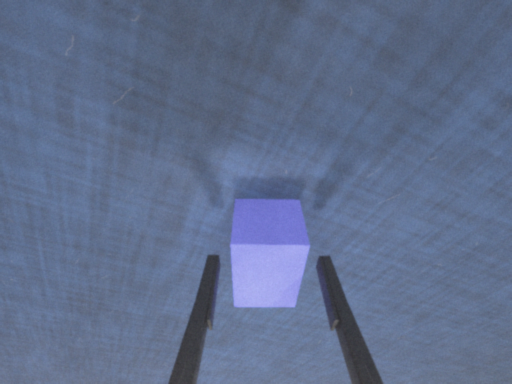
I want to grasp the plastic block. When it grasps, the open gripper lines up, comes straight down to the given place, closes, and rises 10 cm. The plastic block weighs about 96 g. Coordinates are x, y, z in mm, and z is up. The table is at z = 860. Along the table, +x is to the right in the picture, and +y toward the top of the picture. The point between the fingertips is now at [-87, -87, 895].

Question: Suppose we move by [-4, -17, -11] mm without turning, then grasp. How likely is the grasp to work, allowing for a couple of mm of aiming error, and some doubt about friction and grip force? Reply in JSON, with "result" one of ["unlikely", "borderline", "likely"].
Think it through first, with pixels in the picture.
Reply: Open fingertips: [217, 261] and [303, 262]
Their height above the table: 24 mm
Way in: clear.
The fingers overlap it by 14 mm from their tips.
Width at the pads: 41 mm
Once gripped, the pads press on it head-on.
Weight: about 96 g
Center of mass: [265, 254], 2 mm horizontally from the middle of where it's gripped
The pads can hold that.
Answer: {"result": "likely"}
